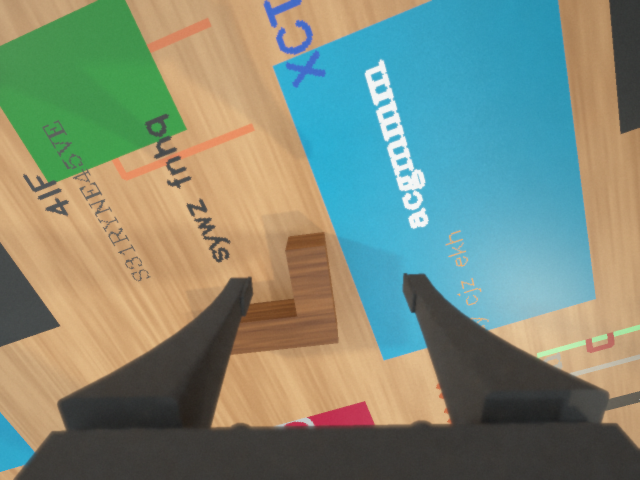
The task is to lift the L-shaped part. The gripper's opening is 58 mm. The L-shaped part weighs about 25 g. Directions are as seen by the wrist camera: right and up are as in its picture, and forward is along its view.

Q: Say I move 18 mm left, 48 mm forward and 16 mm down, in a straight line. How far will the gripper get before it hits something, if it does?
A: All the way

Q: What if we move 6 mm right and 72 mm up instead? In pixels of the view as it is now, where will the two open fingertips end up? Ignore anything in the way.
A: (269, 98) and (419, 94)

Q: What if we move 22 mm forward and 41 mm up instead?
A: (261, 187) and (392, 184)

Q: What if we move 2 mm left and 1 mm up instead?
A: (247, 281) and (397, 278)
